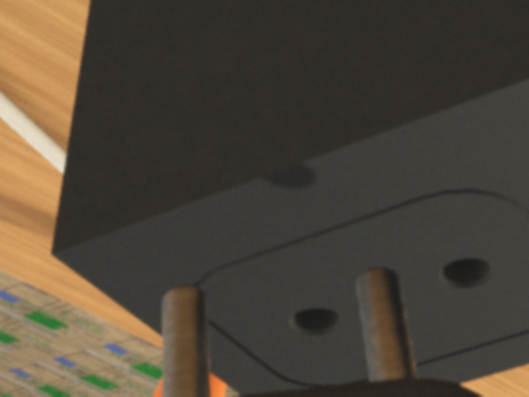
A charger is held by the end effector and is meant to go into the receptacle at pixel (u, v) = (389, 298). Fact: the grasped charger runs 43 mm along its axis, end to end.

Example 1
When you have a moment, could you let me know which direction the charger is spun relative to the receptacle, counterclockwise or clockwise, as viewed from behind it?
Clockwise

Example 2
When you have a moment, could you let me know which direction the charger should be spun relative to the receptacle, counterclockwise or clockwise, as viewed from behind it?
Counterclockwise

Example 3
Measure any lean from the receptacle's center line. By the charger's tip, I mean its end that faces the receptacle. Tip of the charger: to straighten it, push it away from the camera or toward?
Toward

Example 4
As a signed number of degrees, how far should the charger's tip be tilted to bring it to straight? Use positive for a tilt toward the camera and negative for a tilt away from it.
+3°

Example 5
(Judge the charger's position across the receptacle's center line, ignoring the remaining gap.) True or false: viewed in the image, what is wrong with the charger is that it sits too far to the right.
False

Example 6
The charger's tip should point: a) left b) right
b

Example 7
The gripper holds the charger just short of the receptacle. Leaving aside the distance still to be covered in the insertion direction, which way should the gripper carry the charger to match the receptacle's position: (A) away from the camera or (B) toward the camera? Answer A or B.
A

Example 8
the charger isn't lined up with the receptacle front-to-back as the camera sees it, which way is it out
forward, toward the camera
